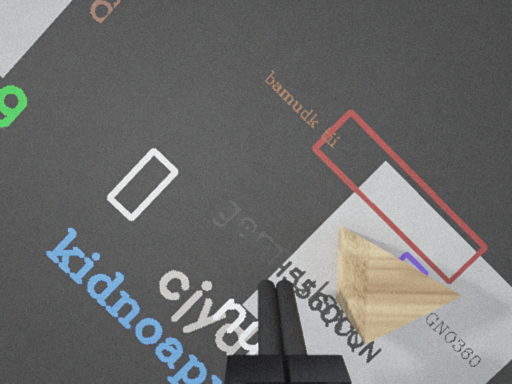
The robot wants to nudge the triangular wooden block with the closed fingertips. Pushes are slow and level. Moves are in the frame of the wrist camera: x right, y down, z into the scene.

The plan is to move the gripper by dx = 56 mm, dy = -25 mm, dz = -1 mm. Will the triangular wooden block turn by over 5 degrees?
Yes.

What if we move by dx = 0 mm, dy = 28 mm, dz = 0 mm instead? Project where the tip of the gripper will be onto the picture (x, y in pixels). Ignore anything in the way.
(275, 338)
